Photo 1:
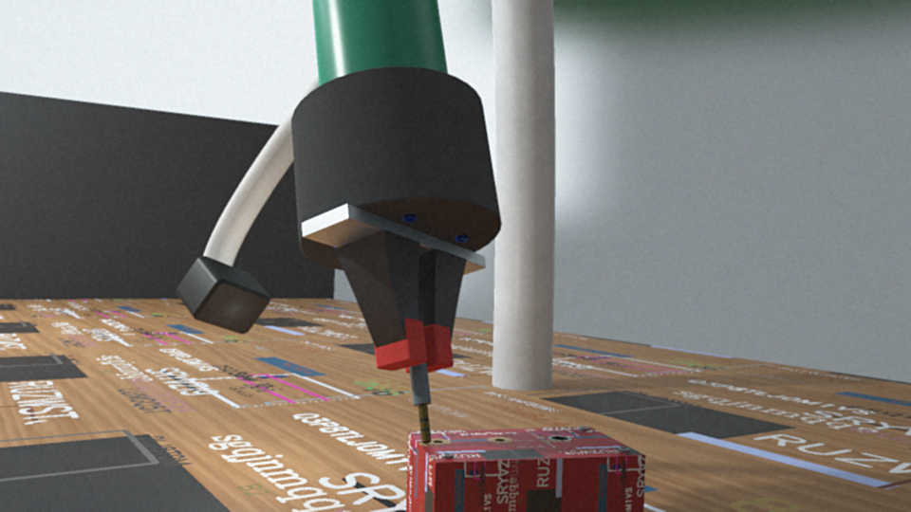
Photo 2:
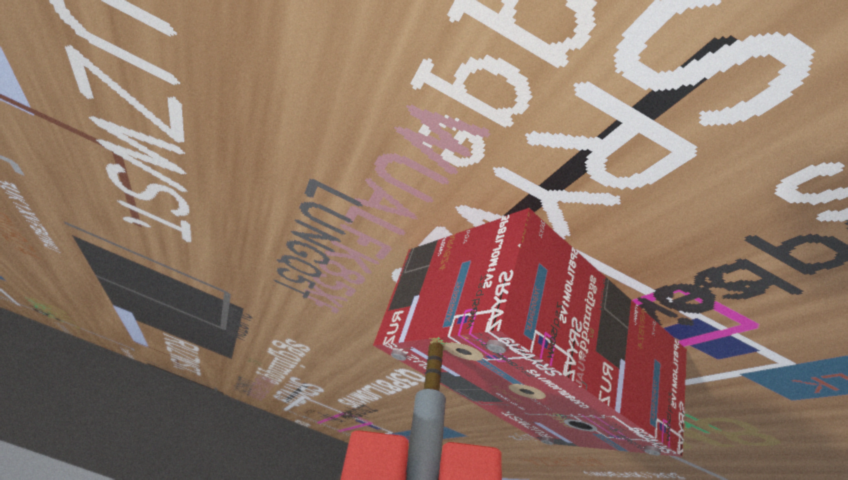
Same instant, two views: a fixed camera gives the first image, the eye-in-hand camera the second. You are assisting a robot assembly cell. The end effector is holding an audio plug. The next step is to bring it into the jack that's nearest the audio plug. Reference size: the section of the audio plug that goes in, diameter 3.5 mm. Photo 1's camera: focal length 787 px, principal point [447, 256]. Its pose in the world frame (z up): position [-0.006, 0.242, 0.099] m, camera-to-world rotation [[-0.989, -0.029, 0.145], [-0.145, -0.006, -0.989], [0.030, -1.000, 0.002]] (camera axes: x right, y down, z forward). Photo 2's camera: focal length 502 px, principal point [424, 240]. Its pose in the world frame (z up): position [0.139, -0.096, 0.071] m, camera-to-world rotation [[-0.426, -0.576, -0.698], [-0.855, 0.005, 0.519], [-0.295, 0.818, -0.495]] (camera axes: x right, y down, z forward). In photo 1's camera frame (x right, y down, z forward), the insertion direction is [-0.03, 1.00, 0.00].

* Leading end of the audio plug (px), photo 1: [426, 443]
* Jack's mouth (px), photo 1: [438, 441]
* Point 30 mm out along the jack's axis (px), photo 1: [440, 359]
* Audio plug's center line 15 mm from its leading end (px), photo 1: [422, 401]
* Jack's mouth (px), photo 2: [463, 351]
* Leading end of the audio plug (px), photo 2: [436, 345]
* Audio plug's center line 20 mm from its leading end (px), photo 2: [427, 423]
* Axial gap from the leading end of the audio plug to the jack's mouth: 0.6 mm
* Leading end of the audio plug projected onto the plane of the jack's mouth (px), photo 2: [437, 343]
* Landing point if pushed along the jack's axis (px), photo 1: [426, 444]
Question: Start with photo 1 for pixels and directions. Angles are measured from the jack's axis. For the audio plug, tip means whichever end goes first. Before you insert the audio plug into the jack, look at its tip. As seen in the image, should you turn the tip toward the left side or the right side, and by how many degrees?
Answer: The left side, 8 degrees
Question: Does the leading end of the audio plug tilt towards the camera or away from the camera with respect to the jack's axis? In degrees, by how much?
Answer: Towards, 19°
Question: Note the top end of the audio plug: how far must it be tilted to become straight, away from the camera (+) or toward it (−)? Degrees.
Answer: -19°
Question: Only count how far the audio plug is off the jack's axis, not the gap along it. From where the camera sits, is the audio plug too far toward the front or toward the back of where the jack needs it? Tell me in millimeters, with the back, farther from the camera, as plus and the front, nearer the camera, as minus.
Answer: -5.2 mm
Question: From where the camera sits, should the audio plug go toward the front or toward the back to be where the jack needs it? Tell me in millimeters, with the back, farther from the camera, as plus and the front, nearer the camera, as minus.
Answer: +5.2 mm
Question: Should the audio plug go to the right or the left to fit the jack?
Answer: It should go to the right.
